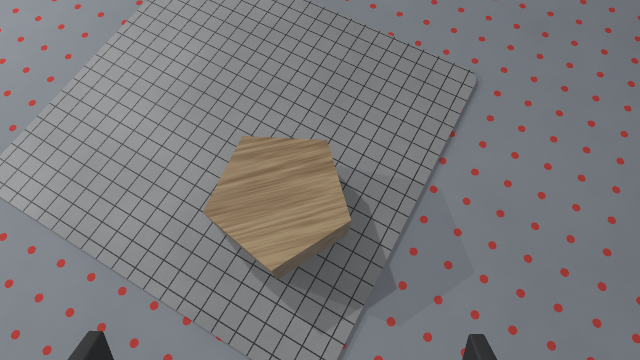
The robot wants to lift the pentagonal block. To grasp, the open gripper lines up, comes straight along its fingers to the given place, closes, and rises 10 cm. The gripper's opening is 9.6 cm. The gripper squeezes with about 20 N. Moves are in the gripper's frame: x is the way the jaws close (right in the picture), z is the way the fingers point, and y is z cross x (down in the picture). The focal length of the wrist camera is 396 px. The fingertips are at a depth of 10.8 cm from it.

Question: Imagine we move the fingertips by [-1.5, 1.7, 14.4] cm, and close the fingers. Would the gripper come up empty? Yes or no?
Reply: No

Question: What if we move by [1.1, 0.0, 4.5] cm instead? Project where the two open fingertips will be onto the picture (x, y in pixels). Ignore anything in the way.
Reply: [196, 247] and [455, 248]

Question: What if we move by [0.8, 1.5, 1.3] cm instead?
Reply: [165, 347] and [466, 350]

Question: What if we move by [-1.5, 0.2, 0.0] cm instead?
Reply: [57, 355] and [406, 358]

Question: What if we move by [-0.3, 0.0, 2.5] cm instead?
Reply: [137, 285] and [431, 287]
